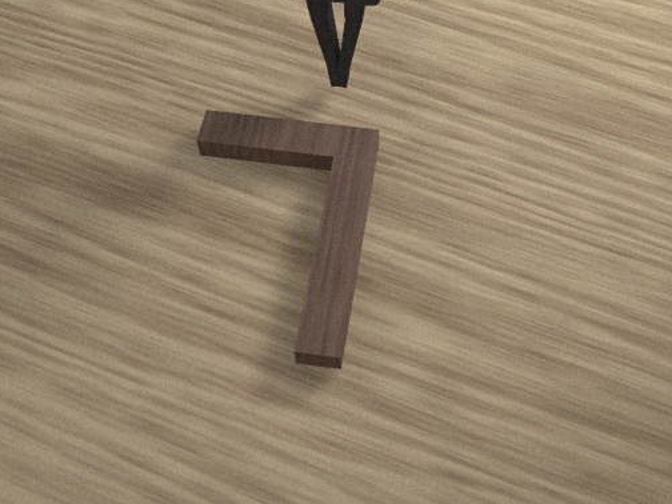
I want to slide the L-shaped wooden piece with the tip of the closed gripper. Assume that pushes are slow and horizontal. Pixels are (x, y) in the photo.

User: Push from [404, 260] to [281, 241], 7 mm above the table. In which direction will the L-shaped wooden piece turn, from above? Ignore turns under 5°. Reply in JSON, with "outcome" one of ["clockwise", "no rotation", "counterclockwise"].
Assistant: {"outcome": "clockwise"}
